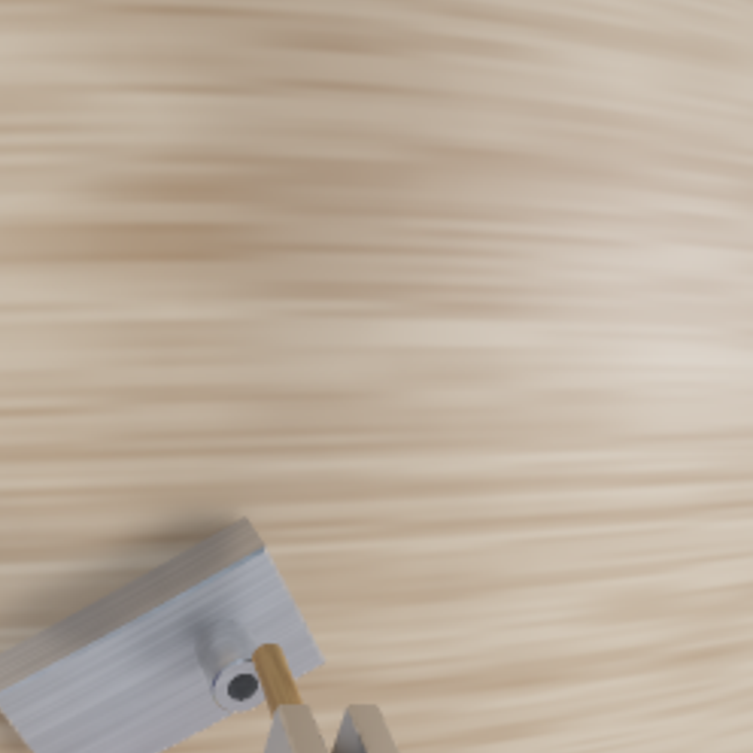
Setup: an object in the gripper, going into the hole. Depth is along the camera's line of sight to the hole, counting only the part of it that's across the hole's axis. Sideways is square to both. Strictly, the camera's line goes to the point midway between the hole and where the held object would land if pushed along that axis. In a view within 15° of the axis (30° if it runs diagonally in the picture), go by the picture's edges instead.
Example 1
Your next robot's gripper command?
Swing the object's rear end 4° right and 3° closer to the camera, pivoting on its tip. Move the object 5.7 mm left and 4.5 mm farther from the camera. Then slide it straight in.
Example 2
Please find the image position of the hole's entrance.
[242, 687]
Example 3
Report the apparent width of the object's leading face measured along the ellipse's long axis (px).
32
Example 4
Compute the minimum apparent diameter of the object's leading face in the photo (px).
25
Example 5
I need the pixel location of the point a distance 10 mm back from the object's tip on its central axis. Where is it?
[281, 694]
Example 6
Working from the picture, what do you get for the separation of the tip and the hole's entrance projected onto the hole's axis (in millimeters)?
1.4
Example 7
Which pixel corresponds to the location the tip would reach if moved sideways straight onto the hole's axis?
[244, 691]
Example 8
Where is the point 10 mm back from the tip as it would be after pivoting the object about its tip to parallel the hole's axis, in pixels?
[285, 689]
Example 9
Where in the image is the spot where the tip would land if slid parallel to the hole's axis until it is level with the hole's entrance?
[264, 650]
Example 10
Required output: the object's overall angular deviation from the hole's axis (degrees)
5
